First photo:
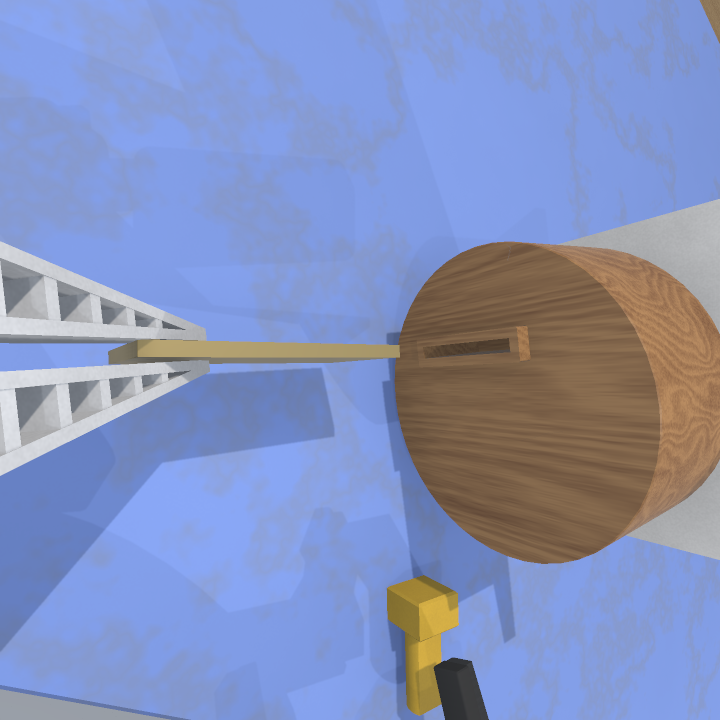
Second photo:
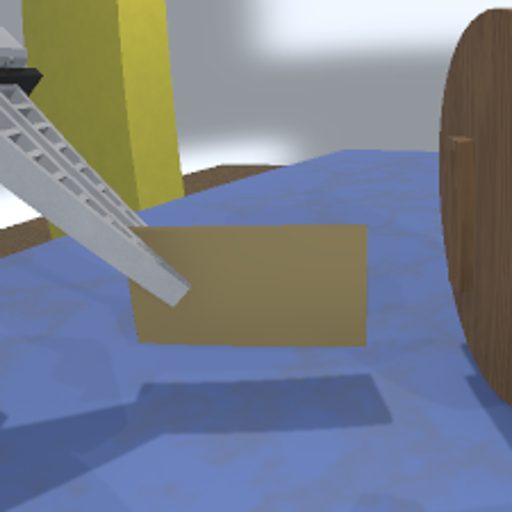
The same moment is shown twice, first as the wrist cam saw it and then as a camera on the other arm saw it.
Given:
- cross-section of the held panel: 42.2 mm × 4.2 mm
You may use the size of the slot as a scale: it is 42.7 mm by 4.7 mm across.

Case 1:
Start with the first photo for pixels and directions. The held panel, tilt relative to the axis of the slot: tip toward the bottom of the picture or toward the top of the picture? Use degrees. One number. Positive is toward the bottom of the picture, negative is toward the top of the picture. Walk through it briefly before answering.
Tip at x=362, y=354
50 mm back along its center line: x=233, y=354
If it were straight, that would be at x=231, y=368
The difference has a component of 14.1 px toward the top of the picture
At about 3.21 px/mm, that's 14.1 / 3.21 = 4.4 mm
Its tail end leans asin(4.4 / 50) = 5° that way, so its tip points toward the bottom of the picture
Final answer: 5
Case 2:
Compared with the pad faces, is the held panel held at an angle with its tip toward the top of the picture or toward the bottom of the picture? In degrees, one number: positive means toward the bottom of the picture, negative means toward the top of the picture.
5
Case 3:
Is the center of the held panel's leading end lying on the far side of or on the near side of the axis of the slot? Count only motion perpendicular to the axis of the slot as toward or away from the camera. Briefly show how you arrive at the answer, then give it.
The first photo: tip at x=362, y=354, slot at x=462, y=349
The second photo: tip at x=366, y=287, slot at x=453, y=216
Let g be the gap along the axis, d the offset away from the first photo's camera, and s the offset downward in the first photo
s ≈ -2.1 mm
In the first photo it looks 36.3 mm out along the axis: 0.7 g + 0.72 d + 0.01 s = 36.3
In the second photo it looks 21.1 mm across the axis (down is positive): 0.97 d + 0.26 s = 21.1
Solving: g = 28.9 mm, d = 22.3 mm
Final answer: far side
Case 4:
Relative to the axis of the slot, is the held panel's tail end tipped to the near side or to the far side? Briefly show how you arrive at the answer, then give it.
If it were straight, the held panel would be seen about 56° from end-on
It's seen about 53° from end-on
Its tail end leans 56 - 53 = 3° to the near side, so its tip points to the far side
Final answer: near side
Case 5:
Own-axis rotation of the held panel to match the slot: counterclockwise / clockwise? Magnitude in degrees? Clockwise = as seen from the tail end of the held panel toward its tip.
0°
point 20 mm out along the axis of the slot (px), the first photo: x=421, y=354
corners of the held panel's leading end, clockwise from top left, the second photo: x=367, y=224, x=367, y=227, x=366, y=346, x=365, y=340
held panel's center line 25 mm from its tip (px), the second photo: x=291, y=287
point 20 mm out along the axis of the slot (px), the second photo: x=393, y=221
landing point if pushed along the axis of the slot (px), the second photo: x=451, y=278
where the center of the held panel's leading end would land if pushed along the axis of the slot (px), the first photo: x=421, y=348
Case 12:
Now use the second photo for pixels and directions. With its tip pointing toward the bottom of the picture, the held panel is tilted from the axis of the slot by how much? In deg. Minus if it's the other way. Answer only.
5
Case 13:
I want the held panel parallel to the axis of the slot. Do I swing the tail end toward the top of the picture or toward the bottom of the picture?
down
